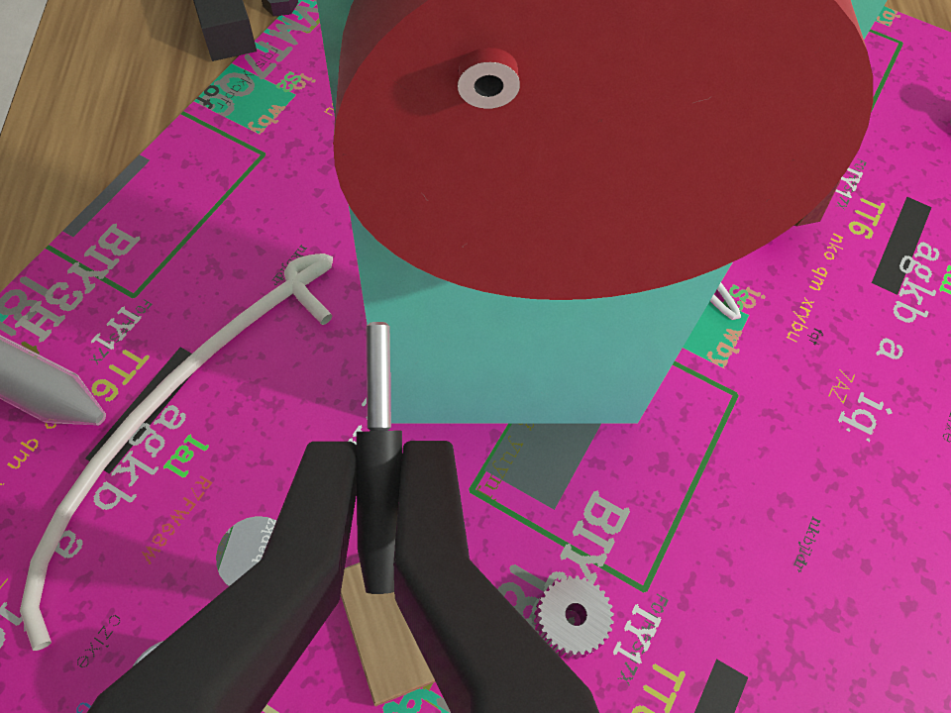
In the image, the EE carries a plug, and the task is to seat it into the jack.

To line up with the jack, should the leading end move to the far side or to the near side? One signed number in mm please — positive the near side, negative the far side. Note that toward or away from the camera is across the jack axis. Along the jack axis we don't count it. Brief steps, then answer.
Leading end at (377, 322), jack at (488, 85)
Gap along the axis ≈ 30.4 mm
Pushed straight in, it lands at (383, 178)
Its miss has a component of 93.8 px to the far side
Scale that way ≈ 4.0 px/mm
Offset = 93.8 / 4.0 = 23.4 mm
Answer: 23.4
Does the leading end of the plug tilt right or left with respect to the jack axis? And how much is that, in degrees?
Left, 1 deg
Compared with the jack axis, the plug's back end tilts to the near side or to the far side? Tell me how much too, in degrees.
Far side, 21 deg
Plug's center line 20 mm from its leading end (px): (379, 443)
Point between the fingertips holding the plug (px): (380, 463)
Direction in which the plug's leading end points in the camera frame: [-0.02, -0.99, 0.11]
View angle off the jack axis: 45 deg
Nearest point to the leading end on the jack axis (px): (494, 244)
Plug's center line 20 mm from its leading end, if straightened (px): (373, 435)
